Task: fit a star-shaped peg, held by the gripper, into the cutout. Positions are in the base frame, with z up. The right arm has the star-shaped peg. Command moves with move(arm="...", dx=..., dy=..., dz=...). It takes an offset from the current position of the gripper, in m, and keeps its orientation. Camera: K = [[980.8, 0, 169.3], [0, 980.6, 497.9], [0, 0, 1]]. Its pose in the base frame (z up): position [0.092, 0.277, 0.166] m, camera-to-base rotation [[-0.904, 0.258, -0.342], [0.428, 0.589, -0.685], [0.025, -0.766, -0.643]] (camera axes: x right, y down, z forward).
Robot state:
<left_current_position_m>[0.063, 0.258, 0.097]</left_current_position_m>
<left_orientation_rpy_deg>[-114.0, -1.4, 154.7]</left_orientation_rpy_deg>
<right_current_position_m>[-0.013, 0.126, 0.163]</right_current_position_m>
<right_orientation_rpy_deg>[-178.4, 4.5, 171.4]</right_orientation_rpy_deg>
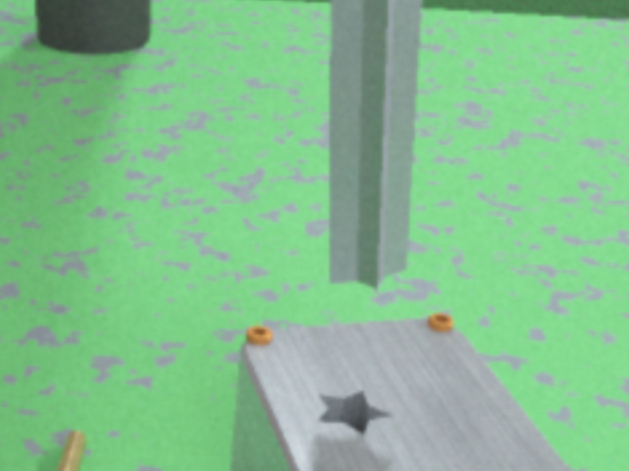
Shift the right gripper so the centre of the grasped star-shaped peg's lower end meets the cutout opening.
move(arm="right", dx=0.003, dy=0.007, dz=-0.029)
